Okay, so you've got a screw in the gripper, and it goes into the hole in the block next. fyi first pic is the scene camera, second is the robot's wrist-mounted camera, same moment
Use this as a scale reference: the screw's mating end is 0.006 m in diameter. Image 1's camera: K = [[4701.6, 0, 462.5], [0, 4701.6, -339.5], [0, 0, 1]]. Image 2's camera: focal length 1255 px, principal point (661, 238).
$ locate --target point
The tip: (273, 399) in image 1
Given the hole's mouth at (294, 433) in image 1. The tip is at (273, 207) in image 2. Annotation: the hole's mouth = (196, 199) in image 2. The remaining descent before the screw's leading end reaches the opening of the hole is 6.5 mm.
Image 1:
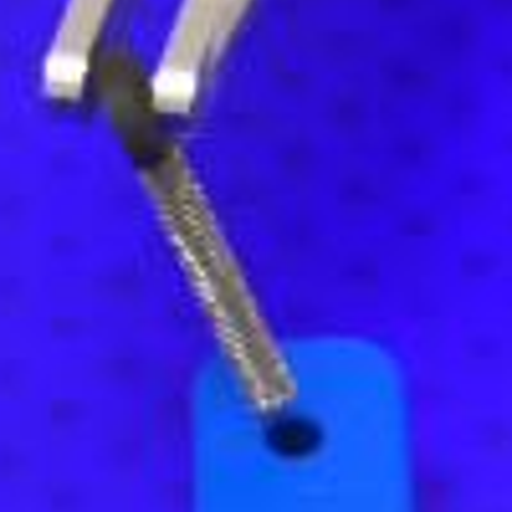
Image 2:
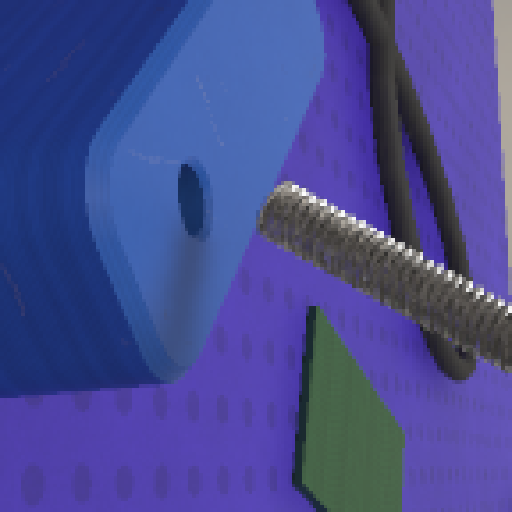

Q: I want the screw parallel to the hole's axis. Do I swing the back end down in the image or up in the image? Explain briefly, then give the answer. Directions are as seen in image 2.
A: Tip at (273, 207)
20 mm back along its center line: (453, 308)
If it were straight, that would be at (484, 188)
The difference has a component of 114.9 px down in the image
At about 10.77 px/mm, that's 114.9 / 10.77 = 10.7 mm
Its back end leans asin(10.7 / 20) = 32° that way, so its tip points up in the image
Answer: Up
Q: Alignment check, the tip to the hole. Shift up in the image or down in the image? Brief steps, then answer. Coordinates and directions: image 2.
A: Tip at (273, 207), hole at (196, 199)
Gap along the axis ≈ 6.5 mm
Pushed straight in, it lands at (205, 214)
Its miss has a component of 15.3 px down in the image
Scale that way ≈ 10.71 px/mm
Offset = 15.3 / 10.71 = 1.4 mm
Answer: Up
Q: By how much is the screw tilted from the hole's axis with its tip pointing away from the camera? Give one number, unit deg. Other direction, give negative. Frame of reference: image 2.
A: 11
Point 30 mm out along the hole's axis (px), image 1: (286, 244)
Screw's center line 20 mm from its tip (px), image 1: (201, 248)
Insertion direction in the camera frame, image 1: [0.01, 0.81, 0.59]
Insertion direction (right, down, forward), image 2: [-1.00, 0.09, 0.03]
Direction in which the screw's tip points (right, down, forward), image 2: [-0.87, -0.46, 0.15]
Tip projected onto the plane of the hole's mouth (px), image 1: (275, 439)
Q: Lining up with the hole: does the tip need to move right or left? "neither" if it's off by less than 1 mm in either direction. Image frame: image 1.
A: Right
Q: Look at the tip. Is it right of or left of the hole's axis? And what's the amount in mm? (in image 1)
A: 2.2 mm left
